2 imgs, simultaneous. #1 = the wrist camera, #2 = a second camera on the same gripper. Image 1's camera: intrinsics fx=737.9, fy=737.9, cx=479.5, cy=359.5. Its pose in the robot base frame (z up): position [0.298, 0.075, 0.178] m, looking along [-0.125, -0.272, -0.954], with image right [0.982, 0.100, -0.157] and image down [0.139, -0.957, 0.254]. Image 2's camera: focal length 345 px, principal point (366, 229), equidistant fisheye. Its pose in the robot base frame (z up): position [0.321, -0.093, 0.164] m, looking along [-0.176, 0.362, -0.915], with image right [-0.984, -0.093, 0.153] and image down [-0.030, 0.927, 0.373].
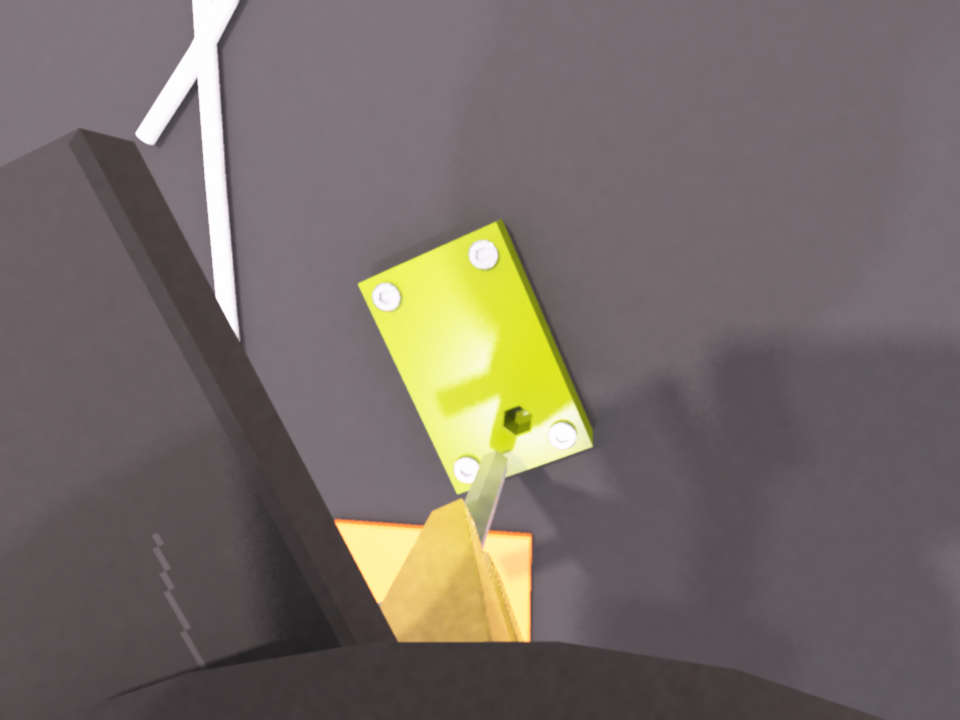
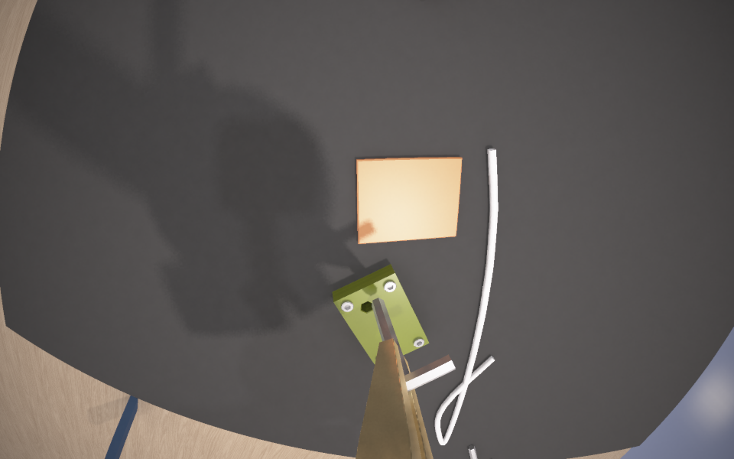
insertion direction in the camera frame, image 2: [-0.15, -0.37, 0.92]
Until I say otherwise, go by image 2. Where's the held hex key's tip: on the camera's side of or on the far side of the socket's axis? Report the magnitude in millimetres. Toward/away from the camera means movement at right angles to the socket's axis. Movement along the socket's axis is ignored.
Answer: camera's side, 6.7 mm
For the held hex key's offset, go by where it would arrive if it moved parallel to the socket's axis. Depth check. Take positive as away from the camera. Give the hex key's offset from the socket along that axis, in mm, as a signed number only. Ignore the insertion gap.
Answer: -6.7
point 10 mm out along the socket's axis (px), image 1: (512, 436)
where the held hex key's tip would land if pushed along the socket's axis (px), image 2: (375, 294)
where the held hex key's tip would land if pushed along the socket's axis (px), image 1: (499, 450)
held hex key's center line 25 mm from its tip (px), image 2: (387, 332)
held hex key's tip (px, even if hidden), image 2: (377, 302)
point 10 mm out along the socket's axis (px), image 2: (370, 318)
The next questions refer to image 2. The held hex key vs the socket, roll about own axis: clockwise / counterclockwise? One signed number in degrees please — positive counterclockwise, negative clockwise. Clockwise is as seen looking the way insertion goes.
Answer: 1
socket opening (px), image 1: (517, 421)
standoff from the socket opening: 7.6 mm
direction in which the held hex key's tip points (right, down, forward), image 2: [-0.15, -0.37, 0.92]
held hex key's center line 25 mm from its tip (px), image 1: (478, 510)
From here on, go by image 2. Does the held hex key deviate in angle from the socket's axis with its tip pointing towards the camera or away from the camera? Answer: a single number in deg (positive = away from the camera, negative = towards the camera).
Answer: 0
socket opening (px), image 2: (367, 307)
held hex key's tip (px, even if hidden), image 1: (495, 462)
